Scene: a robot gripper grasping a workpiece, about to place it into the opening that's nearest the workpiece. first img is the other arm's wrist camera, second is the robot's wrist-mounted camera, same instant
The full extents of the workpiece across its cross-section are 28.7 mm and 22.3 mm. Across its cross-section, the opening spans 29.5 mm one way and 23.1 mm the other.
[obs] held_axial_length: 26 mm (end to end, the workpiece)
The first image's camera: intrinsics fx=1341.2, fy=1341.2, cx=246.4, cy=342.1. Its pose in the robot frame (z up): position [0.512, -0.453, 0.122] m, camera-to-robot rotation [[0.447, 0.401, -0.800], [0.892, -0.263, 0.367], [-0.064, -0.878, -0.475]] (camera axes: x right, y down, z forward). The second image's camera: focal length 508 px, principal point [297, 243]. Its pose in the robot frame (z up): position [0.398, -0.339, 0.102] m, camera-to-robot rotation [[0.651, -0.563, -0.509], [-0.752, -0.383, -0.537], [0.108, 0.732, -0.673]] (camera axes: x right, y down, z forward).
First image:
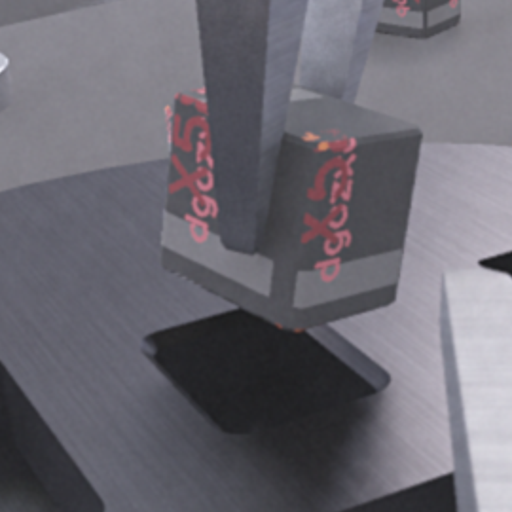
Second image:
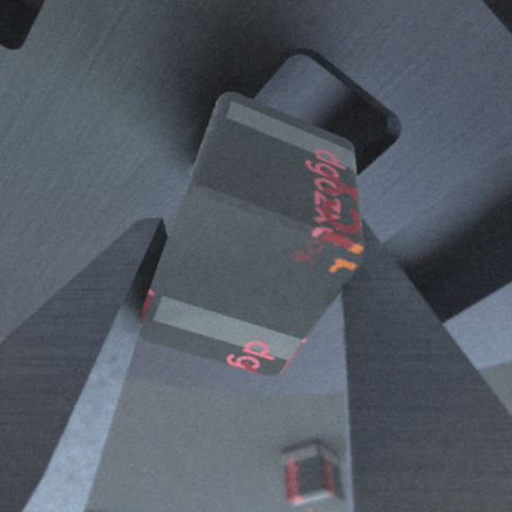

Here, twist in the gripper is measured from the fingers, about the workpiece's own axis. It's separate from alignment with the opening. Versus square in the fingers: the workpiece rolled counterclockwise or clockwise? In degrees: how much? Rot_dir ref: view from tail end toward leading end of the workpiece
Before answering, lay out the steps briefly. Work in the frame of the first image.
Across its leading end, its midline runs from [212, 255] to [345, 318]
Square in the fingers, that would run from [188, 264] to [367, 306]
So it's rolled about 26° clockwise
So: Clockwise, 26°
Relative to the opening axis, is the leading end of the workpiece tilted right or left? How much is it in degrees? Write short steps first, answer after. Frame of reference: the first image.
Leading end at [276, 285]
20 mm back along its center line: [292, 150]
If it were straight, that would be at [268, 153]
The difference has a component of 24.9 px right
At about 7.28 px/mm, that's 24.9 / 7.28 = 3.4 mm
Its tail end leans asin(3.4 / 20) = 10° that way, so its leading end points left
So: Left, 10°
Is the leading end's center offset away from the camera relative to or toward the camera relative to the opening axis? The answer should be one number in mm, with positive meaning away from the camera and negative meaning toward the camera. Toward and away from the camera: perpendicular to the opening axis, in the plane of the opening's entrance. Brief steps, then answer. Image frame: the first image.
The first image: leading end at [276, 285], opening at [260, 360]
The second image: leading end at [259, 186], opening at [293, 152]
Let g be the gap along the axis, d the offset away from the first image's camera, and s the offset to the right in the first image
s ≈ 2.9 mm
In the first image it looks 10.7 mm out along the axis: 0.87 g + 0.49 d = 10.7
In the second image it looks -6.6 mm across the axis (right is positive): -0.96 d - 0.28 s = -6.6
Solving: g = 8.9 mm, d = 6.0 mm
So: +6.0
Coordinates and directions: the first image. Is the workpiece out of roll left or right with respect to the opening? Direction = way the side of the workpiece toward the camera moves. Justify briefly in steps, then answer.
Across its leading end, its midline runs from [212, 255] to [345, 318]
Matched to the opening, that would run from [234, 252] to [322, 322]
So it's rolled about 17° right
So: Right
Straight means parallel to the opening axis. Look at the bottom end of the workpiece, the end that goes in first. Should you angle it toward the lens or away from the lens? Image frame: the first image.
away
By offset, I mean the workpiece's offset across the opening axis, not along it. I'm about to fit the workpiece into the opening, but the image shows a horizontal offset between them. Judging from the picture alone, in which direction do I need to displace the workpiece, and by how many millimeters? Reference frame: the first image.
Left, 2.9 mm.
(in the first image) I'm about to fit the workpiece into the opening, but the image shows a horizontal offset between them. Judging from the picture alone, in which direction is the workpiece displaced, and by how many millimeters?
Right, 2.9 mm.
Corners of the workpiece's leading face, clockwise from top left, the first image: [159, 266], [262, 244], [394, 304], [292, 333]
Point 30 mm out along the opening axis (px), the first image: [247, 163]
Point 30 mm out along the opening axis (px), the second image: [315, 283]
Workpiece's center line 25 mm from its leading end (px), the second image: [241, 295]
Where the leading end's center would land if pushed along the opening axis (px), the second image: [256, 154]
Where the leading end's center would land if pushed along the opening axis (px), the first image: [279, 339]
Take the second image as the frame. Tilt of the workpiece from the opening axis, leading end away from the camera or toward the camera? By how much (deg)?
Away, 8°
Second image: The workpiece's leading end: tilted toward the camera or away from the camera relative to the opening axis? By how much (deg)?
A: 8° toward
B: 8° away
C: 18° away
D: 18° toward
B
